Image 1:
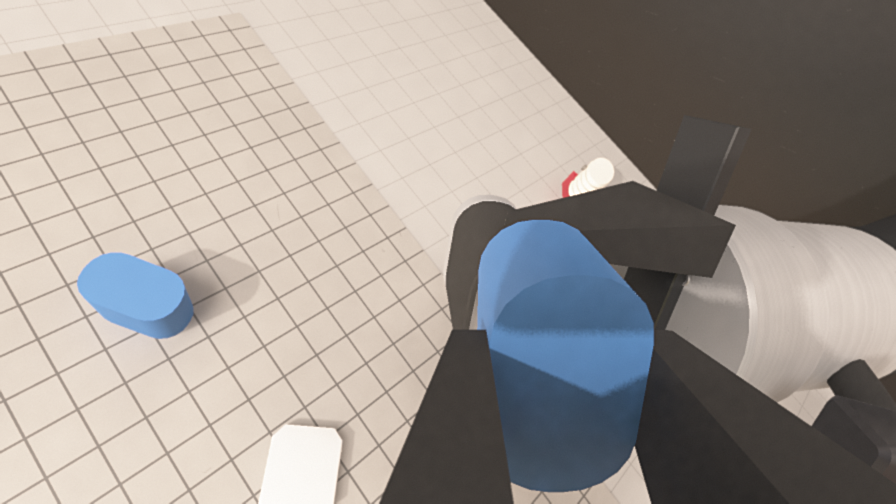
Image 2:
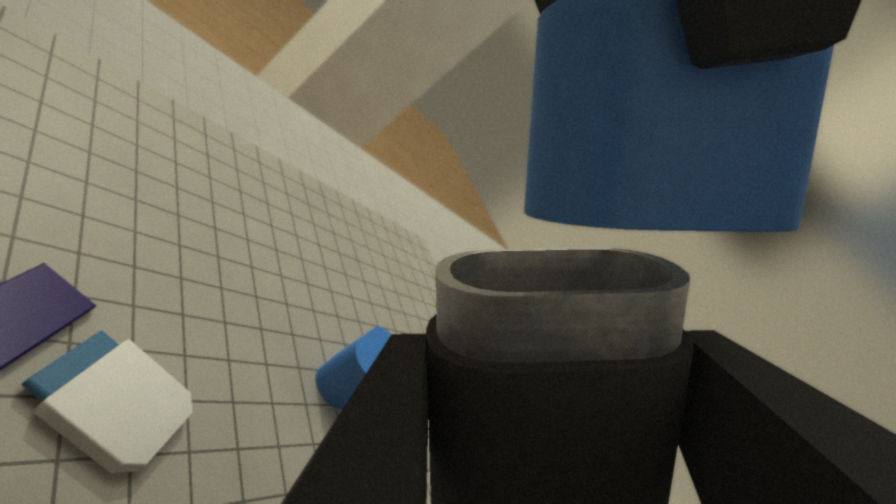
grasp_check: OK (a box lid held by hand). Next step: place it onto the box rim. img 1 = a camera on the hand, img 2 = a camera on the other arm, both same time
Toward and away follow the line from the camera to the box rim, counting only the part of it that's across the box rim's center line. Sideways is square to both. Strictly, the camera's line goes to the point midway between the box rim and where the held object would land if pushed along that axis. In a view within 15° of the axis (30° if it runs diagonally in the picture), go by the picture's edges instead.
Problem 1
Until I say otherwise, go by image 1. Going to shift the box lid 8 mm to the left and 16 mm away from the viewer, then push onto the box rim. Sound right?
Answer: No. Swing the box lid's tail end 3 deg to the right and 6 deg away from the viewer, pivoting on its leading end. Twist it 9 deg clockwise, as seen from its tail end. Then make that move, and push it straight on.

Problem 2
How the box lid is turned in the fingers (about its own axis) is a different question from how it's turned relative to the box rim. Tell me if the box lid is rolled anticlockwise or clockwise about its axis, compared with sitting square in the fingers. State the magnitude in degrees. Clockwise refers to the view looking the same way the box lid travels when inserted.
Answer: 0 deg

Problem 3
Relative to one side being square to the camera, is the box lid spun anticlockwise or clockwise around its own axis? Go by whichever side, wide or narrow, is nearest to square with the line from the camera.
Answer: Clockwise
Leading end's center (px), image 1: [534, 309]
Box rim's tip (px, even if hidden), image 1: [519, 348]
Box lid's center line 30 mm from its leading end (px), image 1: [562, 384]
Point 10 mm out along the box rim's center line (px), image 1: [528, 371]
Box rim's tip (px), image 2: [557, 267]
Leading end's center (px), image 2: [653, 220]
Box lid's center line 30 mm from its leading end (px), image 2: [676, 41]
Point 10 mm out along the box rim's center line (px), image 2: [560, 213]
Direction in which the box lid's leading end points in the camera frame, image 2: [-0.04, 0.98, 0.19]
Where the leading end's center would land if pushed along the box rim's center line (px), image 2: [648, 262]
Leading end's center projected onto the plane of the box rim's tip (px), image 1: [526, 293]
